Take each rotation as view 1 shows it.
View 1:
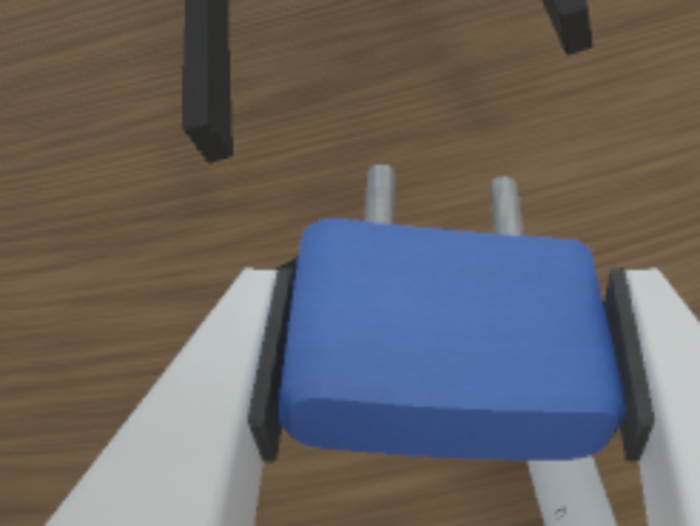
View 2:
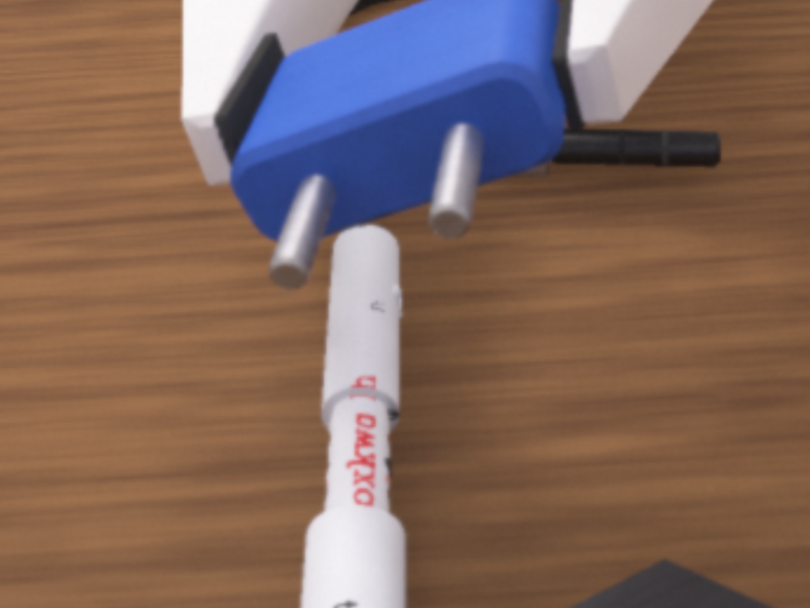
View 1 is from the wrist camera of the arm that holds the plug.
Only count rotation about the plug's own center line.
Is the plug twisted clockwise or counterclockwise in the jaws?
Clockwise

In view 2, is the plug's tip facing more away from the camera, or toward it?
Toward
